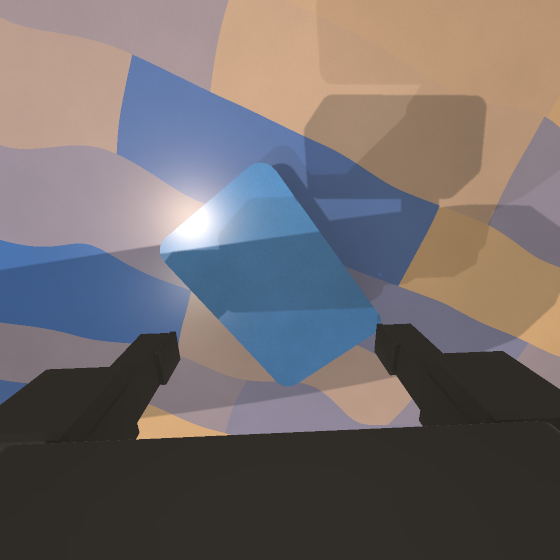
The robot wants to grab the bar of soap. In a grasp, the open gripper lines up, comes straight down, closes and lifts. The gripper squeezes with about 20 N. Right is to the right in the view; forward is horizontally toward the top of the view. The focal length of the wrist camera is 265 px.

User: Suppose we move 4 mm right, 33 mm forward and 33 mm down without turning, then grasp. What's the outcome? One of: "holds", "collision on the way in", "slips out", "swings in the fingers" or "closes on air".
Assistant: collision on the way in
